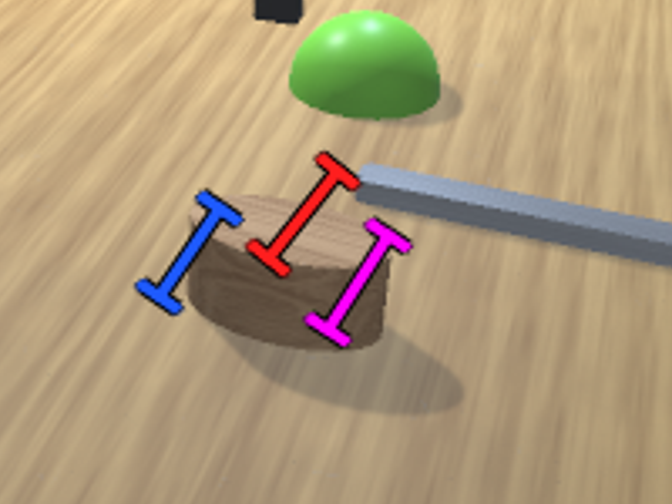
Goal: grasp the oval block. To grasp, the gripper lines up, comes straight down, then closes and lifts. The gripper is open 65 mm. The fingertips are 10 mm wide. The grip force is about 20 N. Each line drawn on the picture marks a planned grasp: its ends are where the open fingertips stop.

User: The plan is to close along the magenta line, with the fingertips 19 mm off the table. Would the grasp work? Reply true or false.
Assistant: true
